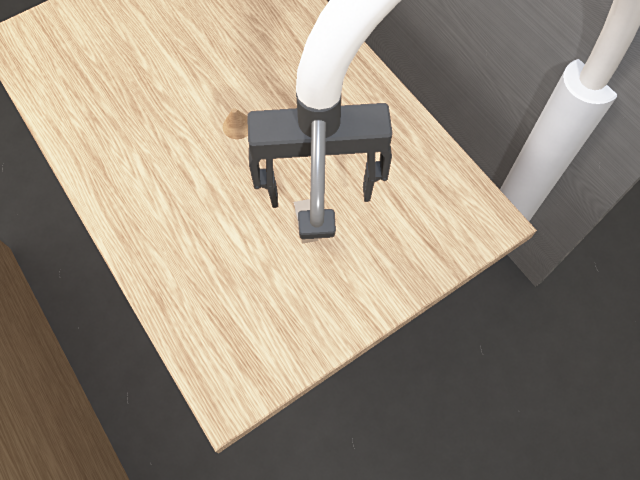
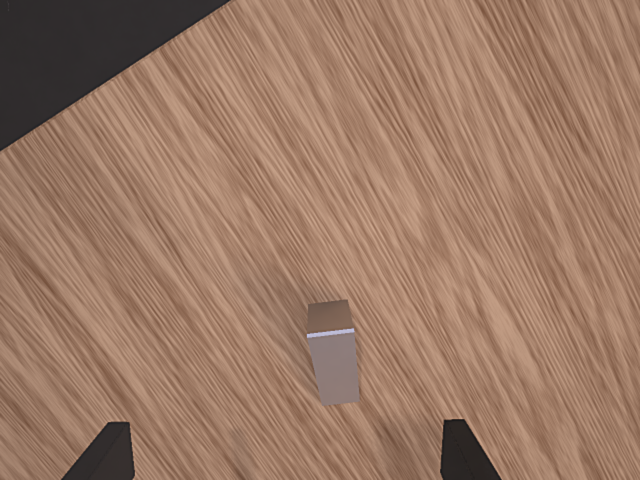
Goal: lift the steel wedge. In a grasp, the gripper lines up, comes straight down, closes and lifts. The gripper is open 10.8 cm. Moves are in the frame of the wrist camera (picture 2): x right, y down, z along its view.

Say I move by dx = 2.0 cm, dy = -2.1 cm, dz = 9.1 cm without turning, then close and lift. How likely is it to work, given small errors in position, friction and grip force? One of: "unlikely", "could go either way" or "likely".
likely
